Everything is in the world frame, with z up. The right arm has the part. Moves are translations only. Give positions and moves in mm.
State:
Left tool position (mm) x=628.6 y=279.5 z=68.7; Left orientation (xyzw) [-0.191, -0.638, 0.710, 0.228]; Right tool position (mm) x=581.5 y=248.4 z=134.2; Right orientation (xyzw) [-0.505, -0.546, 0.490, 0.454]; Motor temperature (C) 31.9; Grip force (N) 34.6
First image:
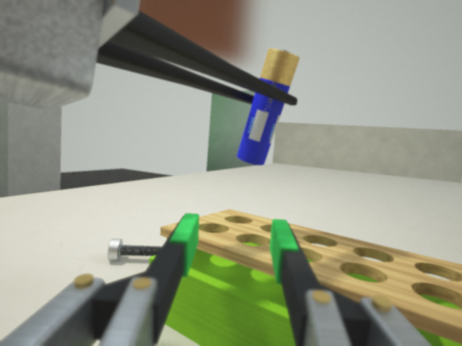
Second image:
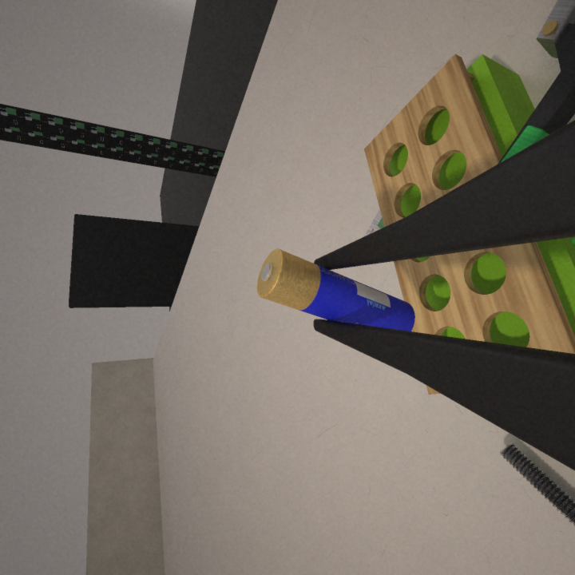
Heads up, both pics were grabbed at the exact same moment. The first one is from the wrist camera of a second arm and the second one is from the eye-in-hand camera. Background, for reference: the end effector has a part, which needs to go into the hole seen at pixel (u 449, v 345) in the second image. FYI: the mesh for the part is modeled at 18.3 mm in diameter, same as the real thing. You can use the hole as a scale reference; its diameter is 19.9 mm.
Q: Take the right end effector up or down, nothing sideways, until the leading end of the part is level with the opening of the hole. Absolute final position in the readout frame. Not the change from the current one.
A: x=581.5 y=248.4 z=91.0
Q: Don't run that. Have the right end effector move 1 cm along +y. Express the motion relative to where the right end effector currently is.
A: x=0.0 y=10.0 z=0.0
